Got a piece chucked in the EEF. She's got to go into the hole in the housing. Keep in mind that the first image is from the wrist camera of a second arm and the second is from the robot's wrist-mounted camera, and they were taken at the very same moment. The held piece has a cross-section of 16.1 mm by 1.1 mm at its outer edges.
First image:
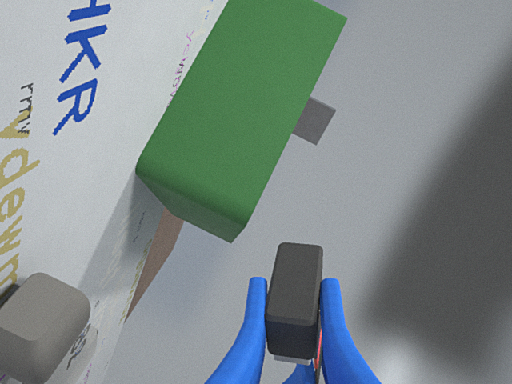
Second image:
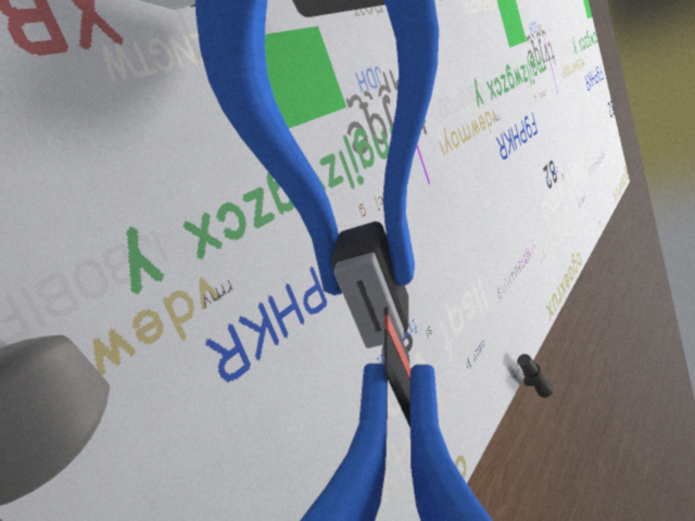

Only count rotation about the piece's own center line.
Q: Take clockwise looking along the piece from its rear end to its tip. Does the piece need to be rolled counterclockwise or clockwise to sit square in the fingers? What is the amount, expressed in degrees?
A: 20° clockwise

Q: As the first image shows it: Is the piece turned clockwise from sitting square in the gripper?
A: yes
